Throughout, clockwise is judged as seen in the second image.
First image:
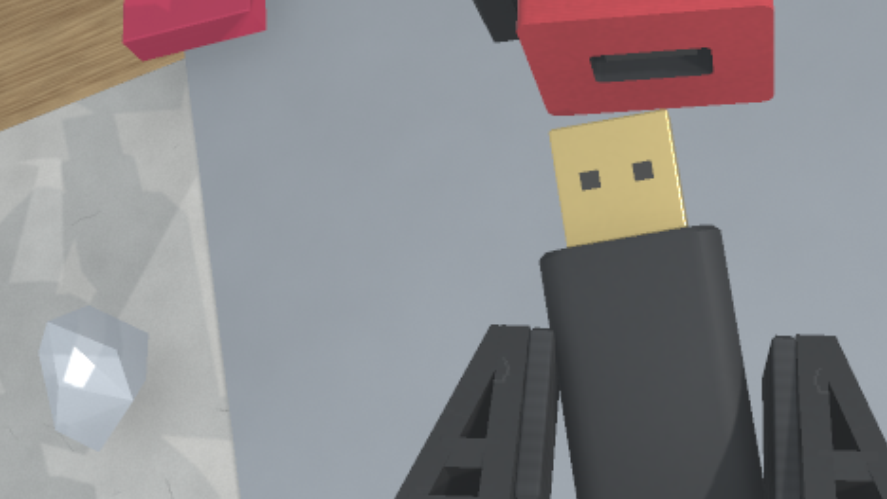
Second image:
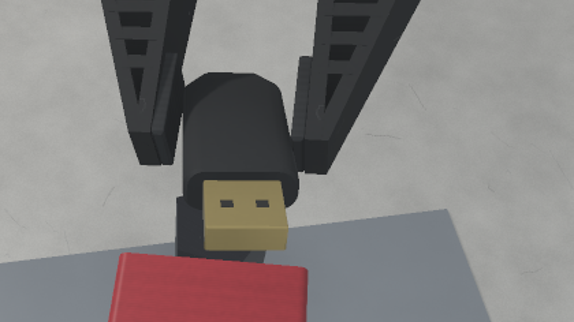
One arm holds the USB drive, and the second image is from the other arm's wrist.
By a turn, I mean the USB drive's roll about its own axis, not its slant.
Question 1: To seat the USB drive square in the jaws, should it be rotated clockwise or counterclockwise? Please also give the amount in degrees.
4° counterclockwise
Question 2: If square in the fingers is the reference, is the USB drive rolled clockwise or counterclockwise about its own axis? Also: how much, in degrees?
4° clockwise
